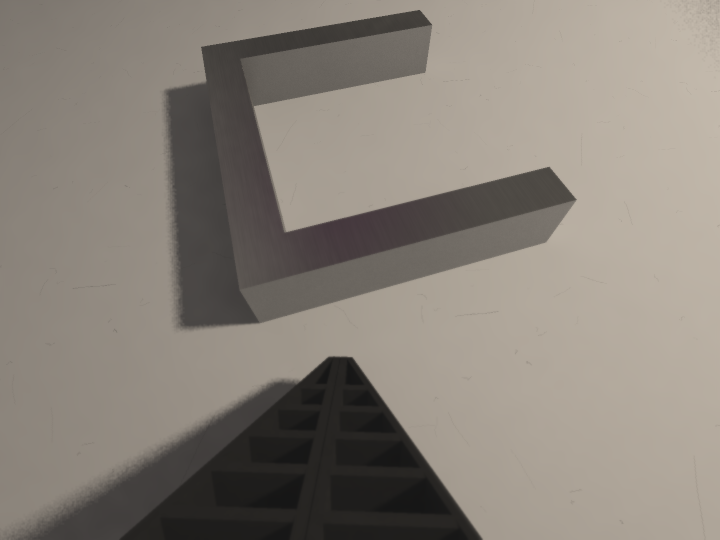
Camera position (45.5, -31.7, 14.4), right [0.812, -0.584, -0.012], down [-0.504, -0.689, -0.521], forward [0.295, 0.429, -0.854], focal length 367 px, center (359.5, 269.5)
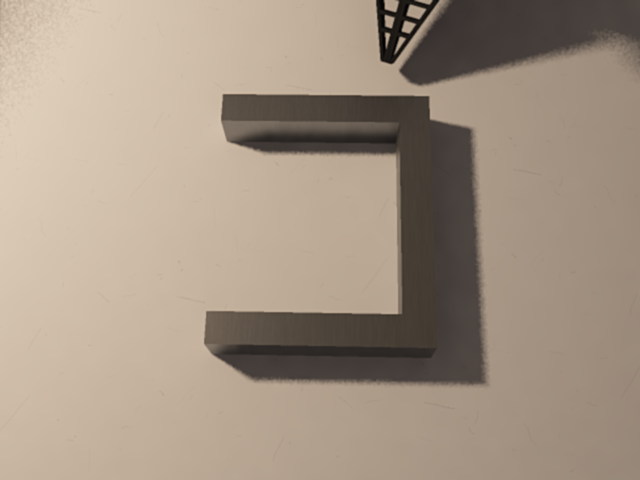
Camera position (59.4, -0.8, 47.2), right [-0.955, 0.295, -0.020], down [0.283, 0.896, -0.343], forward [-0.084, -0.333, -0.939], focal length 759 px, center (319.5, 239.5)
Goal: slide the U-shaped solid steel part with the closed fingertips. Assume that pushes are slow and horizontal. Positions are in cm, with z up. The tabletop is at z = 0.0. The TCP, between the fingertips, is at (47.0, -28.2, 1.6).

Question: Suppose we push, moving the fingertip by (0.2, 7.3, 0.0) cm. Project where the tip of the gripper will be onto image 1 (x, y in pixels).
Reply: (251, 234)

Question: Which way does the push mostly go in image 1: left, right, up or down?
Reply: up

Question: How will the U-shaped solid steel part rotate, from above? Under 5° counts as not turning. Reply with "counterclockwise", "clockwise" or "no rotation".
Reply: clockwise

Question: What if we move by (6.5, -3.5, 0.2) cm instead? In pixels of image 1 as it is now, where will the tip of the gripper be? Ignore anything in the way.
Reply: (546, 344)
